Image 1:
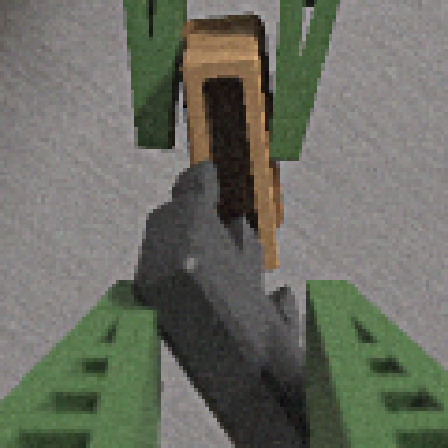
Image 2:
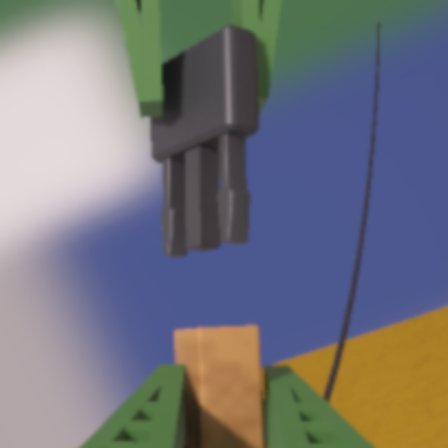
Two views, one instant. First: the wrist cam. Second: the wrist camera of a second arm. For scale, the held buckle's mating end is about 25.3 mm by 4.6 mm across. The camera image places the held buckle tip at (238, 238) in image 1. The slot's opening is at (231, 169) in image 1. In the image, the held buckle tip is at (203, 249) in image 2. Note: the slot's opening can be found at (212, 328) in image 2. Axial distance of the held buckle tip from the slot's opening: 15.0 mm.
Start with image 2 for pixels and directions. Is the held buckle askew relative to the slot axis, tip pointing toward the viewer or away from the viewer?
toward

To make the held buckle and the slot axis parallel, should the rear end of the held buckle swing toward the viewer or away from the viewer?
toward
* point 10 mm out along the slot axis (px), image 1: (232, 191)
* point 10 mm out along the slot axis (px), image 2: (210, 273)
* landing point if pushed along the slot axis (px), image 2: (207, 328)
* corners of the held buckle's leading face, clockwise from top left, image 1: (176, 174), (208, 157), (297, 299), (266, 315)
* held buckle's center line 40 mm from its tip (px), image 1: (232, 383)
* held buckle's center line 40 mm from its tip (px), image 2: (200, 52)
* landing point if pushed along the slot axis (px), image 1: (236, 201)

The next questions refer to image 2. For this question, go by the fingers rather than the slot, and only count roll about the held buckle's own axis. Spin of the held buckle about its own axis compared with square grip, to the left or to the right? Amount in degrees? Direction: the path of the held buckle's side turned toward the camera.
right, 30.9°

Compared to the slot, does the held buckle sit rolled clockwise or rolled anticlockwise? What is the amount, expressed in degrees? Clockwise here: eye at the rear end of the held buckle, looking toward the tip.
anticlockwise, 24.5°

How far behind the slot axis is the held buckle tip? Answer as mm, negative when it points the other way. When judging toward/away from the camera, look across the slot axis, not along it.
4.6

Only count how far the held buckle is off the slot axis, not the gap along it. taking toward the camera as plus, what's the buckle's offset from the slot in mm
-4.6 mm
